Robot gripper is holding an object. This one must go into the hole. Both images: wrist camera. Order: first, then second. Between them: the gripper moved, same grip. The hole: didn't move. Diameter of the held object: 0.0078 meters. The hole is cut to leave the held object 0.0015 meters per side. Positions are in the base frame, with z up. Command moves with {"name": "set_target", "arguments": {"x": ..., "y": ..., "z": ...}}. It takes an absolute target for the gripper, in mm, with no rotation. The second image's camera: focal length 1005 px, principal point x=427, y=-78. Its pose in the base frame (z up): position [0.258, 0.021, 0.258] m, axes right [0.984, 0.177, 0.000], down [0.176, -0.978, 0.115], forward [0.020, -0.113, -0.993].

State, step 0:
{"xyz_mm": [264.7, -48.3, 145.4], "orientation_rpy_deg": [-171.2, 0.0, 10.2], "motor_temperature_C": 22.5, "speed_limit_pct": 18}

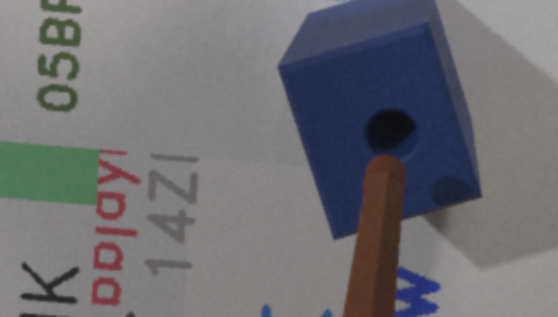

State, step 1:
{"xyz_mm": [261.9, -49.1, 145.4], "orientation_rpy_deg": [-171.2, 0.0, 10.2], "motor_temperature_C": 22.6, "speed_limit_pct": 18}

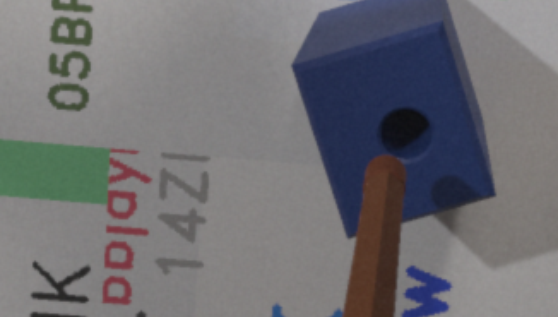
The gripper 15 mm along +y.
{"name": "set_target", "arguments": {"x": 261.9, "y": -34.1, "z": 145.4}}
